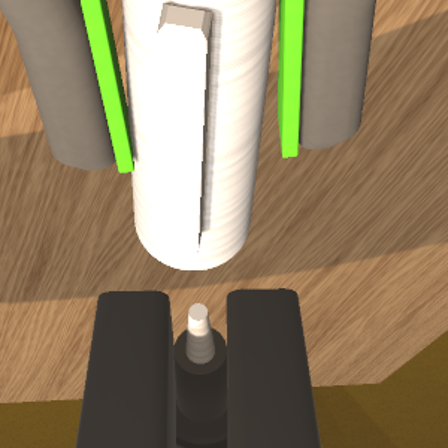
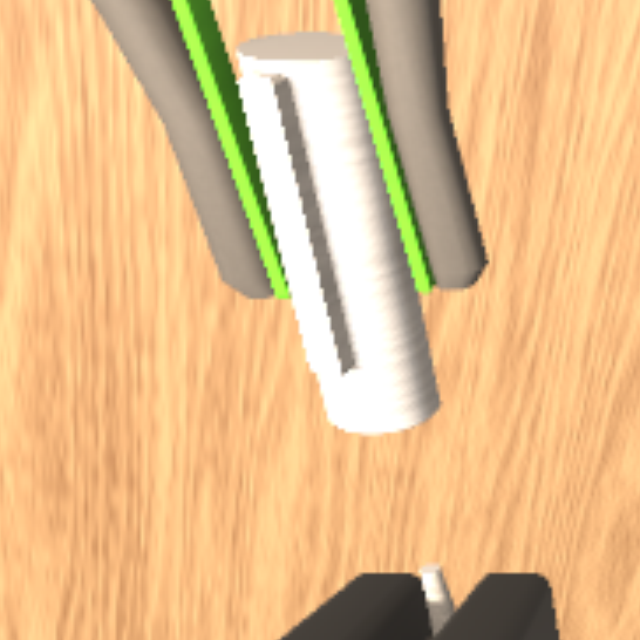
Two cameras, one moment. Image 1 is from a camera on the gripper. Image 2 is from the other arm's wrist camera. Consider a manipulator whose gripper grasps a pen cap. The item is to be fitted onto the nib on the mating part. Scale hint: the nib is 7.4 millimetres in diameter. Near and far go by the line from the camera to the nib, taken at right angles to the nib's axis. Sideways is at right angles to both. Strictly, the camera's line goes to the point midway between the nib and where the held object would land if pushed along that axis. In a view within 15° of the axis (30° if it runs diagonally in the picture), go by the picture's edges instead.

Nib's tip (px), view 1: [198, 312]
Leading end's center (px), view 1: [192, 219]
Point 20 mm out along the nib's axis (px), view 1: [193, 226]
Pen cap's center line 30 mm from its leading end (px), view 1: [198, 13]
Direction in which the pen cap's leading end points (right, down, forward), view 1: [-0.05, 0.27, 0.96]
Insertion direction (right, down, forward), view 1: [0.00, 0.25, 0.97]
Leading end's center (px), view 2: [385, 410]
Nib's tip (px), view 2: [430, 568]
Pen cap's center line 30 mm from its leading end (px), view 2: [324, 139]
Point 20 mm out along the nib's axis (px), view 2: [388, 420]
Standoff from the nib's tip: 21.2 mm
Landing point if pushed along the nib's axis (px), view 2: [430, 568]
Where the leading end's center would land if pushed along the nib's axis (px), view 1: [198, 312]
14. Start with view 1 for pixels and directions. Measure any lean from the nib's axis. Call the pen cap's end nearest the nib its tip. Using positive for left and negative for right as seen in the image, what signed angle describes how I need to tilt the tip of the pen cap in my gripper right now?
-3°
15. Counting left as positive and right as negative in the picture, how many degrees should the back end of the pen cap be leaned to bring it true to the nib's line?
3°
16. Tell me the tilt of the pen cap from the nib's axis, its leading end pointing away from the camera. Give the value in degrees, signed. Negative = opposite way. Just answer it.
-1
